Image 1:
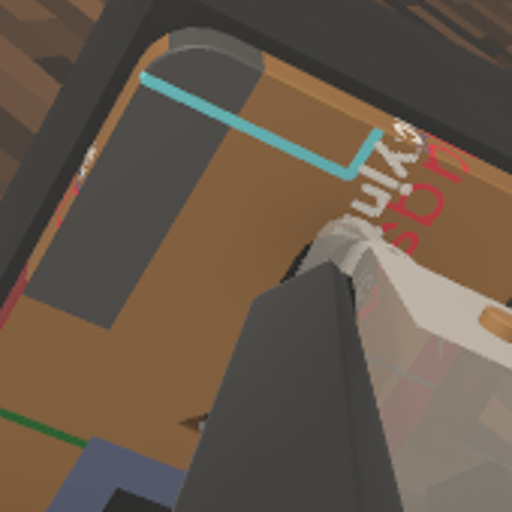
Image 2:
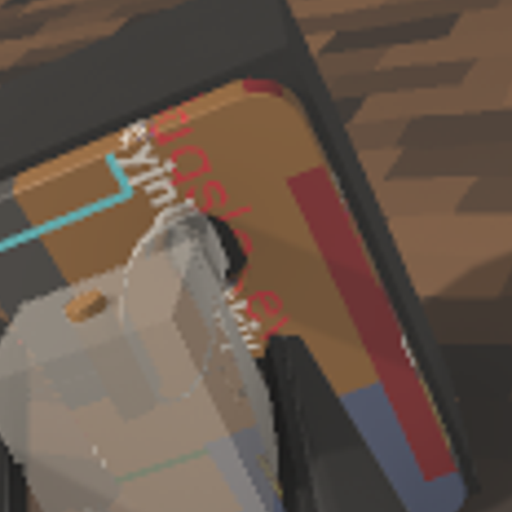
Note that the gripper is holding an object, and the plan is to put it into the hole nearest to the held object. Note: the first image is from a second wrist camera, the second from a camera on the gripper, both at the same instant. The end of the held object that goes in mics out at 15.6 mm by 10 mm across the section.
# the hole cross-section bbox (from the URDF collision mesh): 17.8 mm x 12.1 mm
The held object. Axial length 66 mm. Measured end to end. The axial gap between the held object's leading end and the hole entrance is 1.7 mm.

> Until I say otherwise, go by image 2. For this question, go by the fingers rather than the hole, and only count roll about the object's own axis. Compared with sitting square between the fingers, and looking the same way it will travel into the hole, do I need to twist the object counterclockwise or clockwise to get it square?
clockwise

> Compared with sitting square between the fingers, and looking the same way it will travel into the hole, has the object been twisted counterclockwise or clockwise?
counterclockwise

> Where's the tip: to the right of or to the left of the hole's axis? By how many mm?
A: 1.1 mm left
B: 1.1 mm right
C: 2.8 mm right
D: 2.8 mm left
D

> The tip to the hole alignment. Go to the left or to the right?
right

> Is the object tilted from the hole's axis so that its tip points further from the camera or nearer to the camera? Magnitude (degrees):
further, 10 degrees

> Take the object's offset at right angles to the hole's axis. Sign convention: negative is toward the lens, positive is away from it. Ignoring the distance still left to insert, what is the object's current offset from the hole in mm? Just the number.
-4.0

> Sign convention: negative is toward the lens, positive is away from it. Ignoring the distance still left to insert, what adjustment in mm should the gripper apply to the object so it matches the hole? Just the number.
4.0

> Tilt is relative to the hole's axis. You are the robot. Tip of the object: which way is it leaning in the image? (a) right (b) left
a

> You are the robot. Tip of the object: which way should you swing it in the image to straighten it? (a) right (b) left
b

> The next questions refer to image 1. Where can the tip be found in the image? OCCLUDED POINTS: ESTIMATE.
x=337, y=266

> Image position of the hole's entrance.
x=325, y=288

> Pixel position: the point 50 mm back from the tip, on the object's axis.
x=418, y=428

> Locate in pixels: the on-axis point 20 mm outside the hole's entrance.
x=339, y=371

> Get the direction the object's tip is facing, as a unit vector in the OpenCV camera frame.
[-0.15, -0.29, 0.95]

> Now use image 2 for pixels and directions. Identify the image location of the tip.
x=190, y=244

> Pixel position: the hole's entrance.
x=207, y=259

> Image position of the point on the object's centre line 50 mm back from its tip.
x=145, y=389

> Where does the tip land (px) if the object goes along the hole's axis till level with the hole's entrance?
x=190, y=239

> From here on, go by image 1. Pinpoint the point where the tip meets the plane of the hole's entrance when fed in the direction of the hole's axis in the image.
x=336, y=260

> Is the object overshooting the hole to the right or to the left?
right

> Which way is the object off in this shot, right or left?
It's off to the right.

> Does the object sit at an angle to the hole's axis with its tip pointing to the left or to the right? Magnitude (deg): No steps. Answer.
left, 6 degrees
